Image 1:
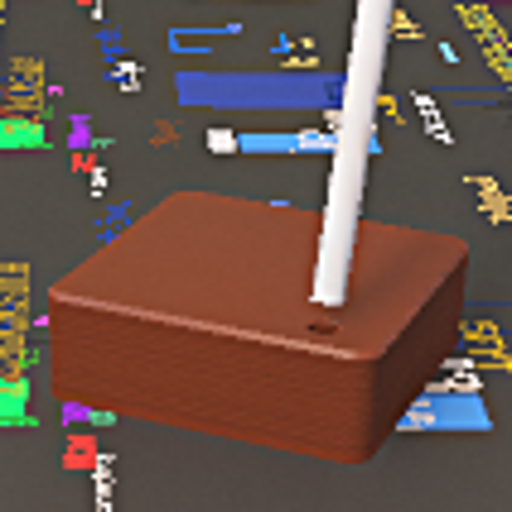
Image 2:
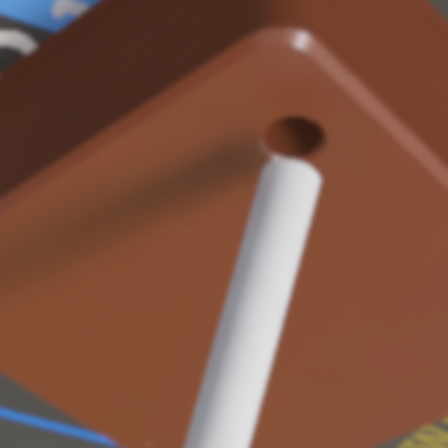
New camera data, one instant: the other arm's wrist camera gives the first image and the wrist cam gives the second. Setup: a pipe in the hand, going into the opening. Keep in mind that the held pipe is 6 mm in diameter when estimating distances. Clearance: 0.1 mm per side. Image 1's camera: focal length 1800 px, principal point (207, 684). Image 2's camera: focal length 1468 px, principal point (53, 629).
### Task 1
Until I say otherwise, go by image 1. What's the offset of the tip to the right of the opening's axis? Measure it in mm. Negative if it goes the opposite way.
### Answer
0.4

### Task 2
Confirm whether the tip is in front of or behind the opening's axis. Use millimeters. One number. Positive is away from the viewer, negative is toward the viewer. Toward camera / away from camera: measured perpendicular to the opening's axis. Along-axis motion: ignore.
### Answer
-0.6

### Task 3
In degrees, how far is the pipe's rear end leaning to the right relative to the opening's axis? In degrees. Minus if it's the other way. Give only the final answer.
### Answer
5

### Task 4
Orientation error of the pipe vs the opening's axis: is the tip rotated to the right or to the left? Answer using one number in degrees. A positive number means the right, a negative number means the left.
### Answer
-5

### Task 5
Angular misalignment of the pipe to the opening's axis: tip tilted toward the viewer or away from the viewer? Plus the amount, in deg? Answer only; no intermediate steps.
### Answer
Toward, 14°

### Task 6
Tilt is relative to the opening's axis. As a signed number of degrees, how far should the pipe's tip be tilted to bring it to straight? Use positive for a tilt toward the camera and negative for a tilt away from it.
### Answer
-14°
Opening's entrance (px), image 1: (324, 326)
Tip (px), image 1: (328, 300)
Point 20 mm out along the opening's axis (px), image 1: (331, 225)
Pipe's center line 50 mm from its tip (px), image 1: (373, 22)
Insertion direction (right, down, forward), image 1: [-0.03, 0.82, 0.58]
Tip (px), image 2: (291, 176)
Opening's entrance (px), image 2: (292, 140)
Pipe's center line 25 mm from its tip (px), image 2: (231, 392)
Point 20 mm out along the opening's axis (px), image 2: (286, 294)
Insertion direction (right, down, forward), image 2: [0.10, -0.91, 0.41]
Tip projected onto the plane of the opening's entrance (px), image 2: (293, 136)
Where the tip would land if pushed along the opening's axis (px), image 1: (326, 327)
